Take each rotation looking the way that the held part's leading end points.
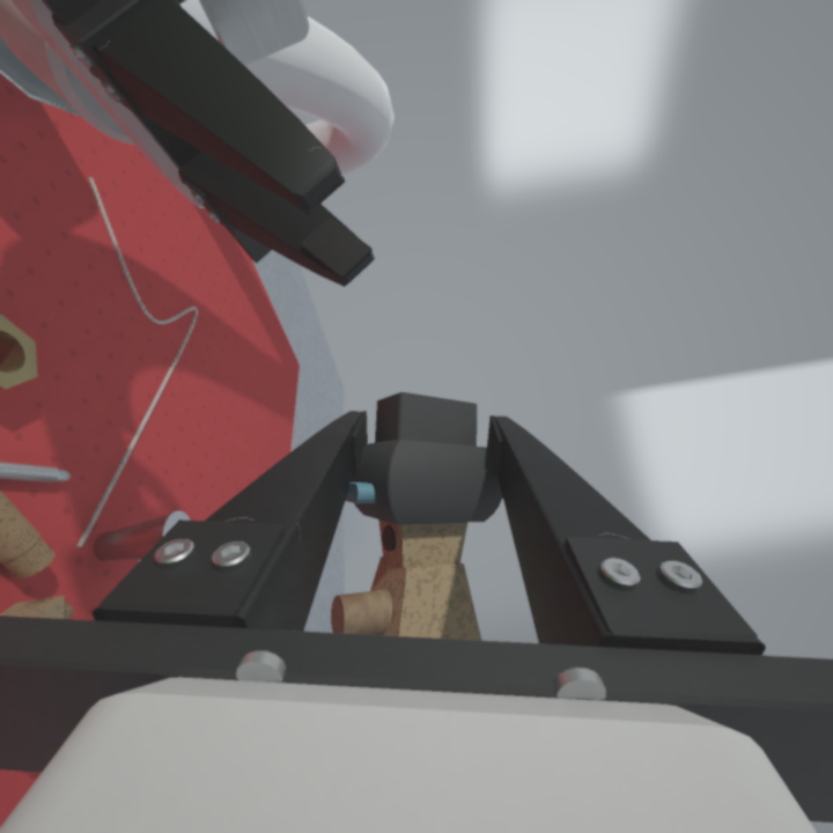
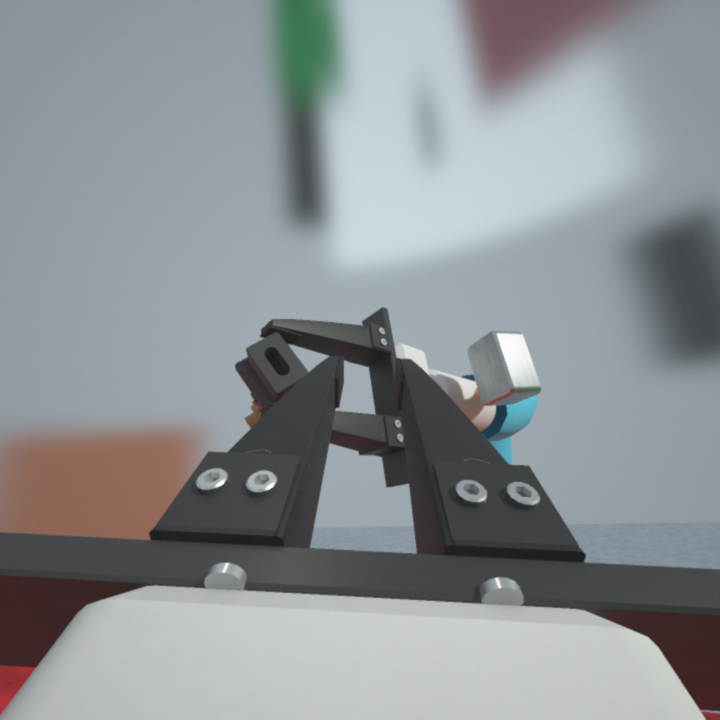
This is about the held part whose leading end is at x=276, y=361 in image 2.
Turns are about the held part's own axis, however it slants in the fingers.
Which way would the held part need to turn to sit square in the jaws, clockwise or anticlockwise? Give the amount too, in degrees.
31° anticlockwise
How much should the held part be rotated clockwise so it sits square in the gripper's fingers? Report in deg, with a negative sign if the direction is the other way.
-31
